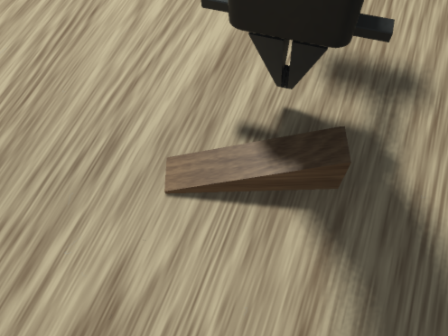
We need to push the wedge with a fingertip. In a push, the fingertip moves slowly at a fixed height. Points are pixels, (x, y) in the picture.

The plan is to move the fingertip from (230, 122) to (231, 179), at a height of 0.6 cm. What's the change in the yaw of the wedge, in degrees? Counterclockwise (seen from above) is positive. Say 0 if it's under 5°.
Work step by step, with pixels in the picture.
In the picture, it goes mostly down.
The center of mass is at (275, 164).
The push's line passes left of the center of mass.
Pushing down, left of the center of mass, turns it counterclockwise.
Answer: 28
